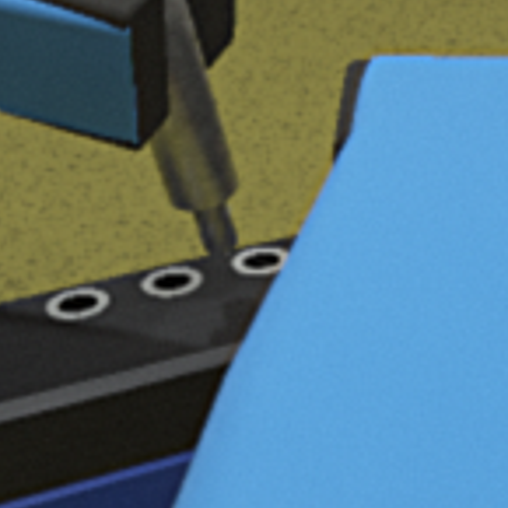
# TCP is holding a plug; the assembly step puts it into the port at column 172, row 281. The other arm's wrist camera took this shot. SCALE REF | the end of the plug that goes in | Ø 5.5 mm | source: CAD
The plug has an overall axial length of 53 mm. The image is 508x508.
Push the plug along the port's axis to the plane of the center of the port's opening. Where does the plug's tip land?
(226, 288)
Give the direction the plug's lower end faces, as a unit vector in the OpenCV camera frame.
[0.18, 0.80, 0.57]
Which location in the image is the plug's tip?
(222, 248)
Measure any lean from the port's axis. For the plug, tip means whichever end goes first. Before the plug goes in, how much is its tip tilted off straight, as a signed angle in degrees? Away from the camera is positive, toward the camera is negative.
+10°
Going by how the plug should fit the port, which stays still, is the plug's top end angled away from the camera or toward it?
The top end is angled 10 degrees toward the camera.
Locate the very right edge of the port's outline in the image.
(192, 279)
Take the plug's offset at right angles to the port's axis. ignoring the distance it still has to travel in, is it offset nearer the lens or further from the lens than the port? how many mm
nearer the lens, 5 mm
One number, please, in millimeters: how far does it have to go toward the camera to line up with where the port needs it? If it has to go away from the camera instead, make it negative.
-5 mm
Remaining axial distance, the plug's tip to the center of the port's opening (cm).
0.7 cm
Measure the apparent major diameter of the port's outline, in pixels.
40 px
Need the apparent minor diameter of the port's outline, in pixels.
18 px
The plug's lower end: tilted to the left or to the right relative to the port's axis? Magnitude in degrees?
Right, 10°
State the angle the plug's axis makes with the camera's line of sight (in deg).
55°
